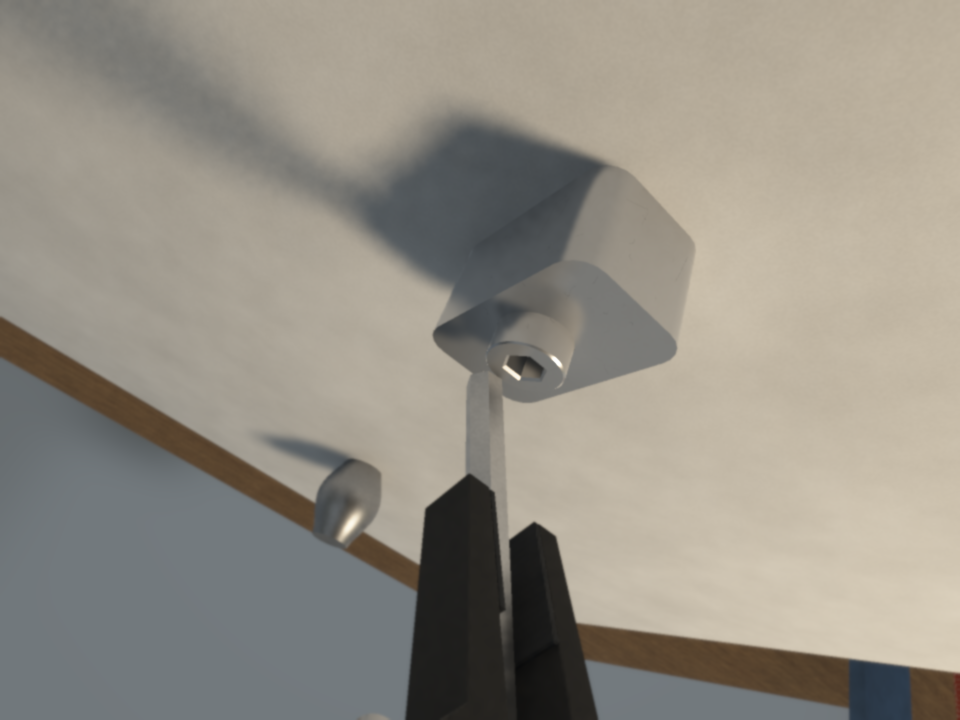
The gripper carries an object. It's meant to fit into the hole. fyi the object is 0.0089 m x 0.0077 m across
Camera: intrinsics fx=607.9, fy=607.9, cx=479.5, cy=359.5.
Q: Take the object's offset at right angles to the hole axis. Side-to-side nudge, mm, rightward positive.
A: 7.8 mm

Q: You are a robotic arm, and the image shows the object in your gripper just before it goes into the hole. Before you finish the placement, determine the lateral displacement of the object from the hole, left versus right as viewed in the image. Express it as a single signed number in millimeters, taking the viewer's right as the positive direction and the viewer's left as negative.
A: -7.8 mm

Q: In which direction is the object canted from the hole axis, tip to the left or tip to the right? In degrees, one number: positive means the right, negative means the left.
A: -16.7

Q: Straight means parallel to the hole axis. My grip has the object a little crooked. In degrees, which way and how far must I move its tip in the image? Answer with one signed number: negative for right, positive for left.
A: -16.7°

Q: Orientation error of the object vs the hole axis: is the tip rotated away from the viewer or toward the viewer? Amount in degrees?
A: Away, 14.1°

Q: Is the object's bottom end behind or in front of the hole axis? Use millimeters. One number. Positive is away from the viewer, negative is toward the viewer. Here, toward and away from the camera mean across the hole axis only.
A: 9.3

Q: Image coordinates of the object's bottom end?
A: (484, 381)

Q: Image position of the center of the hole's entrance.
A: (524, 368)

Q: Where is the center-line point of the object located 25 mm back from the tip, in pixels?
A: (485, 468)

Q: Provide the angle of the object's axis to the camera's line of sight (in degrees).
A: 47.6°

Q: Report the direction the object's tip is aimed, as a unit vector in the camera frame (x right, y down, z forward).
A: [-0.01, -0.71, 0.70]

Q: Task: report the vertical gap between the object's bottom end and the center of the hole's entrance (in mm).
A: 1.6 mm

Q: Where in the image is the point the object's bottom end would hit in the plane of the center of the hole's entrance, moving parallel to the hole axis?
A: (486, 376)
